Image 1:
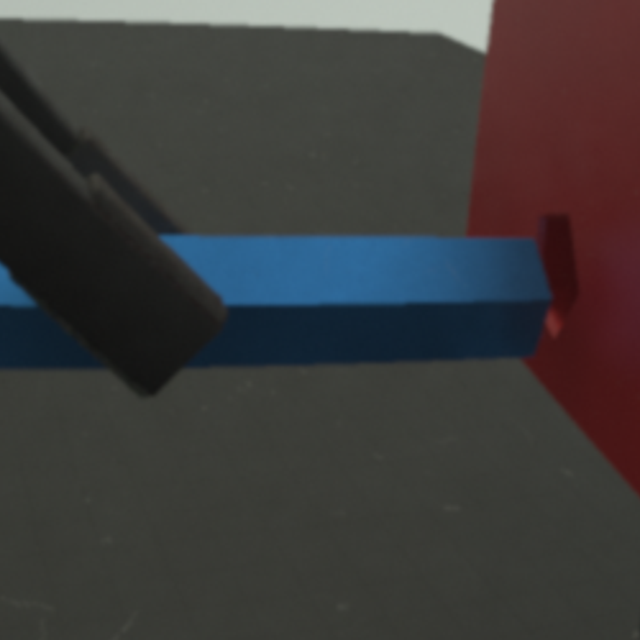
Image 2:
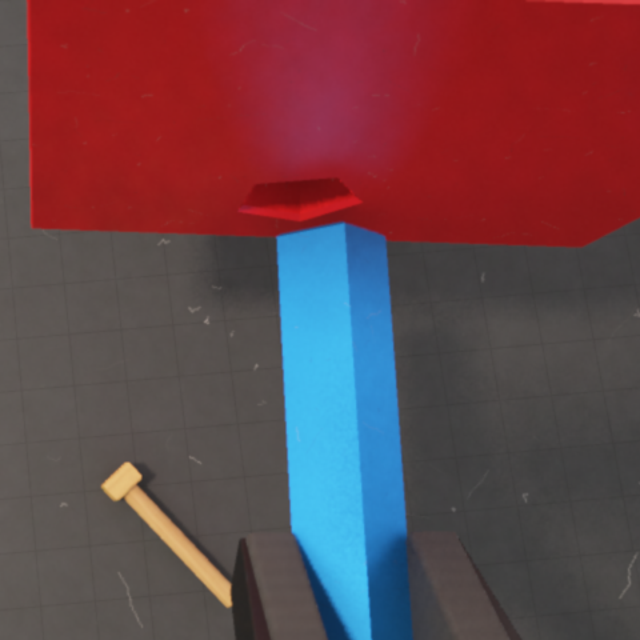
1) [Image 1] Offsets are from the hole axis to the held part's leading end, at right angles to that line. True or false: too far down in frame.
True

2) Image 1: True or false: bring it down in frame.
False

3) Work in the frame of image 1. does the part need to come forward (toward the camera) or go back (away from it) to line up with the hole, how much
back, 4 mm

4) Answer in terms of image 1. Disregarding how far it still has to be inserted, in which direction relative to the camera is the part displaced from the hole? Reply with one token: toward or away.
toward

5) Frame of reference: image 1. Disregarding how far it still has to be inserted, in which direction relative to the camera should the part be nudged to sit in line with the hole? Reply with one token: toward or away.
away

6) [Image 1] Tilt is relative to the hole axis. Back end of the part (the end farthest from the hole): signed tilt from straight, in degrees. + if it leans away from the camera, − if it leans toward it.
-2°

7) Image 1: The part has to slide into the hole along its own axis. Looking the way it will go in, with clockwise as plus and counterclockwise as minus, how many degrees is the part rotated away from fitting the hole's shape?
-18°

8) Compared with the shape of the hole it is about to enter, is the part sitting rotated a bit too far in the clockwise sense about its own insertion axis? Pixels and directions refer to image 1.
No
